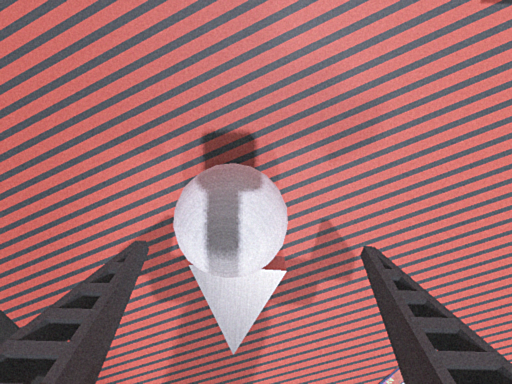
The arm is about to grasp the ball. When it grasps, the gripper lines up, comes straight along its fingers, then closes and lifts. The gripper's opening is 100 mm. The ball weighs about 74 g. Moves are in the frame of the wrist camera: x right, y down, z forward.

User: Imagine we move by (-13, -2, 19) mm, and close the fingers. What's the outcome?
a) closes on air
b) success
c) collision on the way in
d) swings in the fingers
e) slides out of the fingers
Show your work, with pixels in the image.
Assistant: Open fingertips: (139, 234) and (322, 238)
Their height above the table: 37 mm
Way in: clear.
The fingers overlap it by 23 mm from their tips.
Width at the pads: 58 mm
Once gripped, the pads press on it about 15° from head-on.
Weight: about 74 g
Center of mass: (232, 219)
The pads can hold that.
Answer: b

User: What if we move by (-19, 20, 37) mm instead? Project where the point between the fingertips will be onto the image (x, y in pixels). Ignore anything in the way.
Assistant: (224, 265)

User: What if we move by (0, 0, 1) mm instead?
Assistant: (254, 247)

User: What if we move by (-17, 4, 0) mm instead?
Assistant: (218, 255)

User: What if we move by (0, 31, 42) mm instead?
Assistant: (255, 280)

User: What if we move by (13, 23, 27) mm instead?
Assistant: (276, 276)

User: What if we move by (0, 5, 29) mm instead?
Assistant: (255, 244)

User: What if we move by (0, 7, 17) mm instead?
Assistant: (254, 253)

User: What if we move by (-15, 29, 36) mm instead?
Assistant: (230, 280)
